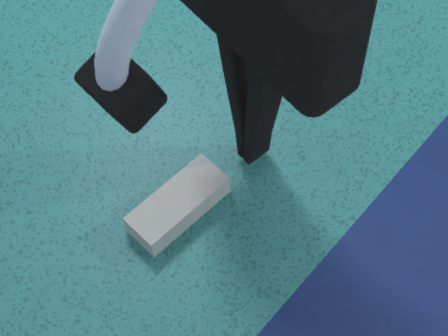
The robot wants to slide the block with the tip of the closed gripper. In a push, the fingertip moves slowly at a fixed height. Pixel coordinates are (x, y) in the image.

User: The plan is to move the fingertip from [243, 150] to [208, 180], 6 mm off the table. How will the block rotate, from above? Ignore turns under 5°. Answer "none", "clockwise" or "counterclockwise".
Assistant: none
